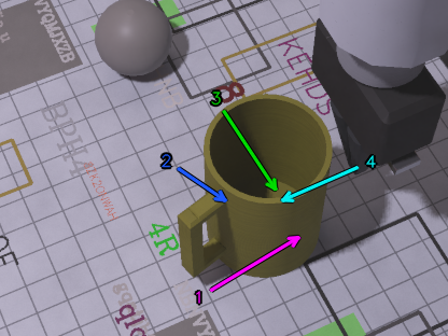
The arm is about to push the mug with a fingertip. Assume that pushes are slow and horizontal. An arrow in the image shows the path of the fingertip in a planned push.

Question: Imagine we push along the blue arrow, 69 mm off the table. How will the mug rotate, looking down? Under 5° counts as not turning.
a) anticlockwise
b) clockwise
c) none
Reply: a
